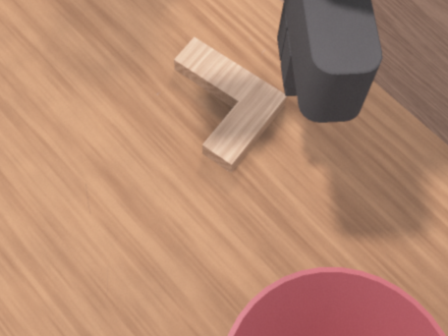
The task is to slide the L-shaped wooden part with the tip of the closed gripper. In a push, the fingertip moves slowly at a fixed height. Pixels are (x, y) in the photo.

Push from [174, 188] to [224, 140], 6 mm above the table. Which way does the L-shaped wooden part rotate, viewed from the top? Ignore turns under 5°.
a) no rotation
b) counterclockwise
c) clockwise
b
